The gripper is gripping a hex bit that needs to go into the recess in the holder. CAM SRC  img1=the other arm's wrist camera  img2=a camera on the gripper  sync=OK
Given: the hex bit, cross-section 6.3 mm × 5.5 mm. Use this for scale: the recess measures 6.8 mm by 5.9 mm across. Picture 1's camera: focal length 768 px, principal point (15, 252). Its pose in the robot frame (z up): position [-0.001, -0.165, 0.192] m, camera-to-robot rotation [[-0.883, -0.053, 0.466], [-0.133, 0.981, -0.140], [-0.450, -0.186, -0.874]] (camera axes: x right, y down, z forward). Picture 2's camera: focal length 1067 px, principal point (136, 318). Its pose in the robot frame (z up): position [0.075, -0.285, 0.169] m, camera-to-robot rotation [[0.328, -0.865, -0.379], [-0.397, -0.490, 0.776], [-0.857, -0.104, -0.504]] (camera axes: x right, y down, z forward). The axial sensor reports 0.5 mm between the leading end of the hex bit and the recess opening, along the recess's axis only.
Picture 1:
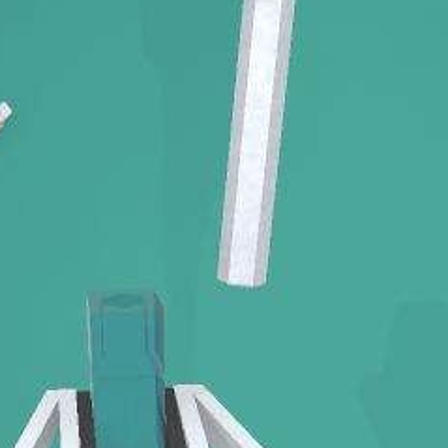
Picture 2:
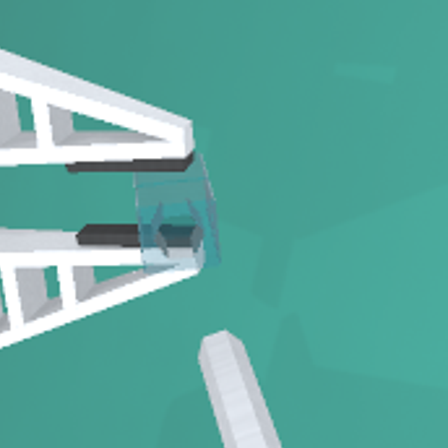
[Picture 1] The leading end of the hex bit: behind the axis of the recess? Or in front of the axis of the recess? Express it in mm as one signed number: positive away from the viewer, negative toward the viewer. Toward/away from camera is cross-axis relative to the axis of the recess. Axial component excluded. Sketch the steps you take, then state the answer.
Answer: Picture 1: tip at (240, 283), recess at (123, 300)
Picture 2: tip at (219, 348), recess at (179, 237)
Let g be the gap along the axis, d the offset away from picture 1's camera, and s the offset to the right in picture 1
s ≈ 15.4 mm
In picture 1 it looks 2.0 mm out along the axis: 0.96 g + 0.28 d - 0.02 s = 2.0
In picture 2 it looks 2.8 mm across the axis (right is positive): 0.97 d - 0.23 s = 2.8
Solving: g = 0.5 mm, d = 6.5 mm
Answer: 6.5

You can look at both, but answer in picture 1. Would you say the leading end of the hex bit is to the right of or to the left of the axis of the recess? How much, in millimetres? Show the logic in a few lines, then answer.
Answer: Tip at (240, 283), recess at (123, 300)
Gap along the axis ≈ 0.5 mm
Pushed straight in, it lands at (240, 286)
Its miss has a component of 117.7 px to the right
Scale that way ≈ 7.64 px/mm
Offset = 117.7 / 7.64 = 15.4 mm
Answer: right, 15.4 mm

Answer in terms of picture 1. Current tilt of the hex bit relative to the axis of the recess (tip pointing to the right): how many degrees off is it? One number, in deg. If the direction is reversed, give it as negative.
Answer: -5

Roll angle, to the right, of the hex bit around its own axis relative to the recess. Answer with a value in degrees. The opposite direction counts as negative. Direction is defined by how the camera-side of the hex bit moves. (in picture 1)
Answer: 14

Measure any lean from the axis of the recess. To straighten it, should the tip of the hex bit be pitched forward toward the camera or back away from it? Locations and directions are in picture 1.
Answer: The tip should be pitched back away from the camera.

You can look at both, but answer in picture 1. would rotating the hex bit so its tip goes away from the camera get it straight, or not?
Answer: yes
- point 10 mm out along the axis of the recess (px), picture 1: (121, 226)
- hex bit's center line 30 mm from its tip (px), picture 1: (263, 57)
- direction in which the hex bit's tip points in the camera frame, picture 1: [-0.05, 0.99, 0.15]
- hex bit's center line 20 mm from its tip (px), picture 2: (248, 435)
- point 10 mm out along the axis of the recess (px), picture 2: (184, 265)
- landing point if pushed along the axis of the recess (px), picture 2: (219, 346)

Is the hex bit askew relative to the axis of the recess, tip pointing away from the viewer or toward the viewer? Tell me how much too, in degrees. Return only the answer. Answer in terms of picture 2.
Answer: toward, 7°

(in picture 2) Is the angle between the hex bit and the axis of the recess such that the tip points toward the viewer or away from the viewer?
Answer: toward
